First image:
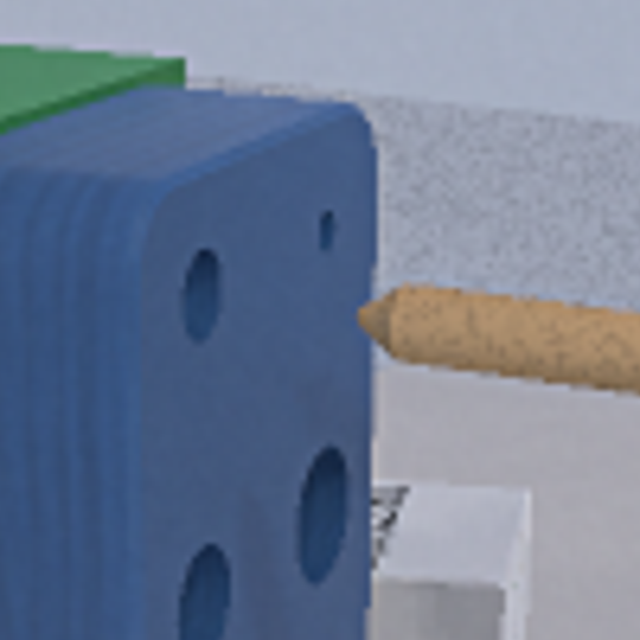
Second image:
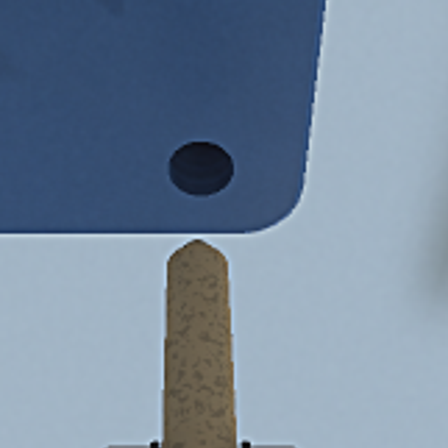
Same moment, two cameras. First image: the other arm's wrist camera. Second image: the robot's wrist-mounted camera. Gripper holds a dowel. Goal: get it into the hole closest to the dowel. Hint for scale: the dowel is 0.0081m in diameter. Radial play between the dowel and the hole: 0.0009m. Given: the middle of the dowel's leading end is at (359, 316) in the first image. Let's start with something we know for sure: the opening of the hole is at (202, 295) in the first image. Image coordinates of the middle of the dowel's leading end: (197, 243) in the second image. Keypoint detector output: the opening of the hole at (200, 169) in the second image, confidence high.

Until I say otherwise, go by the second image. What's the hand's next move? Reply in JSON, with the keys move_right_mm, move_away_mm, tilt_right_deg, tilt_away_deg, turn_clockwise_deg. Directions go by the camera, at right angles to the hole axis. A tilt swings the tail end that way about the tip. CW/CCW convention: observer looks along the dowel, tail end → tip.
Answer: {"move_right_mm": 0.5, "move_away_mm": 0.5, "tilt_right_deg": -1, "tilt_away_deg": 1, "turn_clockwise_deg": 0}
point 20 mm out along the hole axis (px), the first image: (381, 316)
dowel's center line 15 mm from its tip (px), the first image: (497, 335)
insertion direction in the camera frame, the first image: [-0.93, -0.15, 0.32]
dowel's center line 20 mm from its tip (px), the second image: (198, 353)
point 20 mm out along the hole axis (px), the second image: (200, 258)
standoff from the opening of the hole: 17.5 mm
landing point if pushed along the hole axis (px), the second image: (197, 167)
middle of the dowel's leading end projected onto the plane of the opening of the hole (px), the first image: (204, 299)
